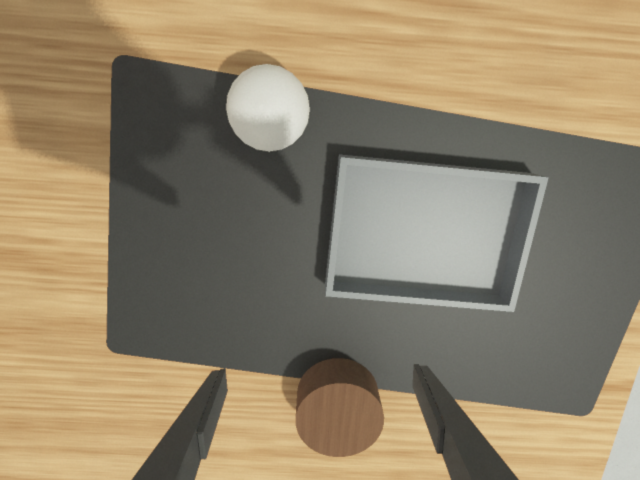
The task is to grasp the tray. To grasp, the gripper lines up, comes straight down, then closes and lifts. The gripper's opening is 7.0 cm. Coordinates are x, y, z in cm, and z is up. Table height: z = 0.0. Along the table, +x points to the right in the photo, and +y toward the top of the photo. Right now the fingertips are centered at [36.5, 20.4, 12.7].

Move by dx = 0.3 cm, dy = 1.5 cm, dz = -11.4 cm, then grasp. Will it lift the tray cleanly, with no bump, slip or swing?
Yes

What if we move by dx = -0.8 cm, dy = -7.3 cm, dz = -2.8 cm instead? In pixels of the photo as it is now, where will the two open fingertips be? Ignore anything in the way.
[233, 471] and [374, 467]
